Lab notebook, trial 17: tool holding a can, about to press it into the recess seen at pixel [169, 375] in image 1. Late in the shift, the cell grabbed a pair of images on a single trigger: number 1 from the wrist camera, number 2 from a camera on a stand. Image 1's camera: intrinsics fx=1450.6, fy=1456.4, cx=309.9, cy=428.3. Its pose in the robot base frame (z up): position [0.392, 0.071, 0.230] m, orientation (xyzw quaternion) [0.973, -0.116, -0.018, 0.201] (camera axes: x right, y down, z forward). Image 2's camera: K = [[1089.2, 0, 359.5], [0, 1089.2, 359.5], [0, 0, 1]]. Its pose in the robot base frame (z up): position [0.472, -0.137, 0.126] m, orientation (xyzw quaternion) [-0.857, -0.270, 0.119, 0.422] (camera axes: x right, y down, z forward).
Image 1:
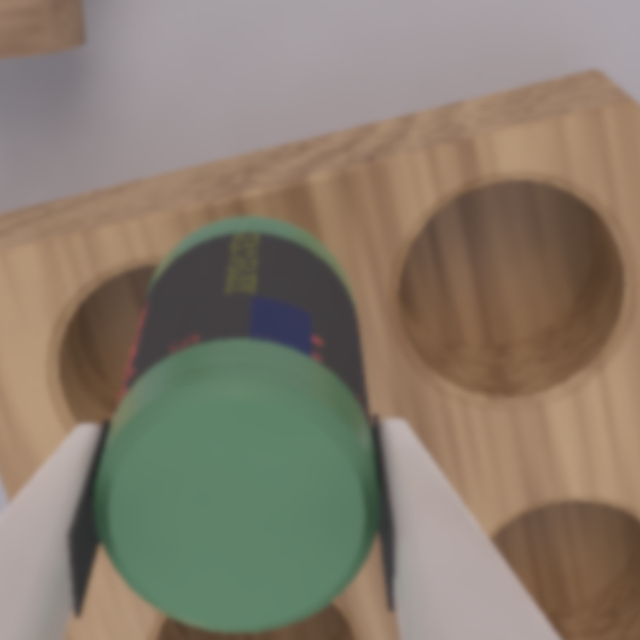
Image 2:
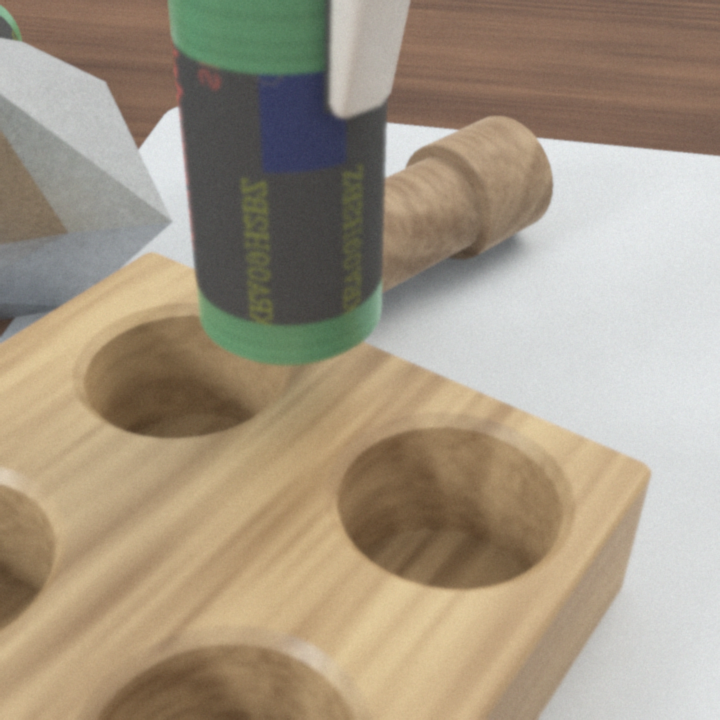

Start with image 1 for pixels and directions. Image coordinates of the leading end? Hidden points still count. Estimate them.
(251, 315)

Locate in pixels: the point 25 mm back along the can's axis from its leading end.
(247, 372)

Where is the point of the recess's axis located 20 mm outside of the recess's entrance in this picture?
(159, 419)

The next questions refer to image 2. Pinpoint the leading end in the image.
(290, 316)

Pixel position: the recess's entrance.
(183, 365)

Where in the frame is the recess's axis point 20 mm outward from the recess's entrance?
(175, 282)

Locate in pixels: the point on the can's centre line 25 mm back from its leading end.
(286, 203)

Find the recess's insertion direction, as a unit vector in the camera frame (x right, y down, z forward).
[-0.02, 0.79, 0.62]

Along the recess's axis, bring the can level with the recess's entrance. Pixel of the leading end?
(291, 369)

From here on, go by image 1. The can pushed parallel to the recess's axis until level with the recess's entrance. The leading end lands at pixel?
(253, 290)

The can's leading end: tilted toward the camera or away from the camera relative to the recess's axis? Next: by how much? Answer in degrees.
1° toward

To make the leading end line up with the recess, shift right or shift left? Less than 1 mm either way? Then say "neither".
left

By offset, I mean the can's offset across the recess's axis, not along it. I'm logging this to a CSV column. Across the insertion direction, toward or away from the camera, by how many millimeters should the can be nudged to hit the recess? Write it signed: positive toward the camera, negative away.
-18

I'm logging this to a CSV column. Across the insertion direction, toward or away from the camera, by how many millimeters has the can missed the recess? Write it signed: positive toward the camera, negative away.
18

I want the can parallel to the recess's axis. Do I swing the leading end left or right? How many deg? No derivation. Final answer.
0°
